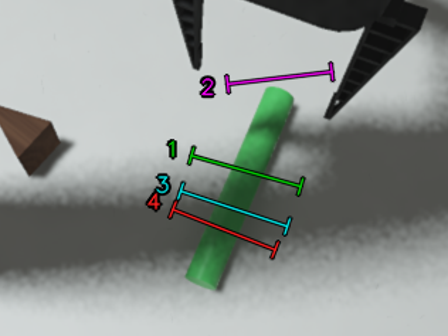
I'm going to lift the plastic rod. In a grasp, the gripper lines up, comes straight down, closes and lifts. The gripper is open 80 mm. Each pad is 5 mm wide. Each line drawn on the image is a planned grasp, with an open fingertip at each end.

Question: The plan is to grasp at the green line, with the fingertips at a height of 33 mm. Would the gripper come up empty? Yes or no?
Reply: Yes
